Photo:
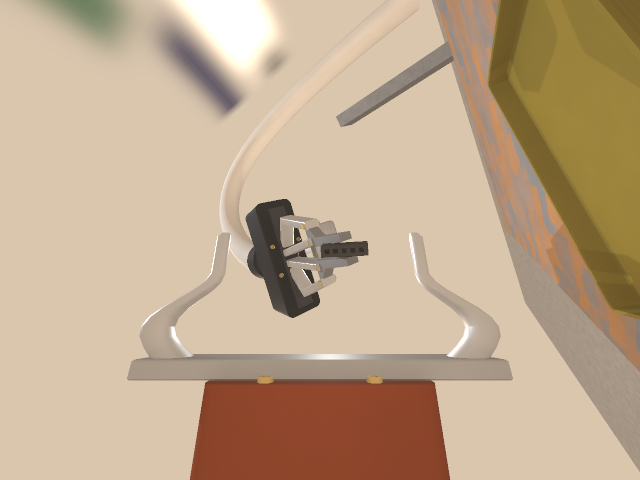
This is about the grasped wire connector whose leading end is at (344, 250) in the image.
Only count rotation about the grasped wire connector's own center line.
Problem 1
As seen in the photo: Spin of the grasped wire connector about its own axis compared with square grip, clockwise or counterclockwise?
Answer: Clockwise

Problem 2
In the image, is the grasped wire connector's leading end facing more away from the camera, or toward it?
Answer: Toward

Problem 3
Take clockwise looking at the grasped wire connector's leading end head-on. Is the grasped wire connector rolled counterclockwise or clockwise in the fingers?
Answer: Clockwise

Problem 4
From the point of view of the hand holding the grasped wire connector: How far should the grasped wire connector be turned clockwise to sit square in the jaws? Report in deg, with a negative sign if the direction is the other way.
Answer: +13

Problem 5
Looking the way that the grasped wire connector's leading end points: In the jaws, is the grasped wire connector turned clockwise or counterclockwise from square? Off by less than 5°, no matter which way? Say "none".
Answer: Counterclockwise
